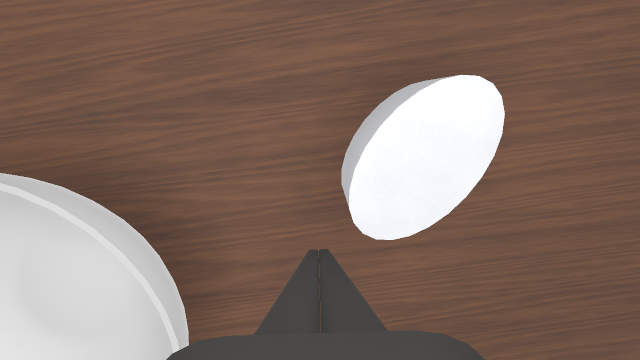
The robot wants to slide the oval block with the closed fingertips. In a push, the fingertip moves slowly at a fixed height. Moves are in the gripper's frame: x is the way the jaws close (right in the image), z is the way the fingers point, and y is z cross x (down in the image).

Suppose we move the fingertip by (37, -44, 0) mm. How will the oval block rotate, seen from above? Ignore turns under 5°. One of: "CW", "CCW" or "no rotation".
no rotation
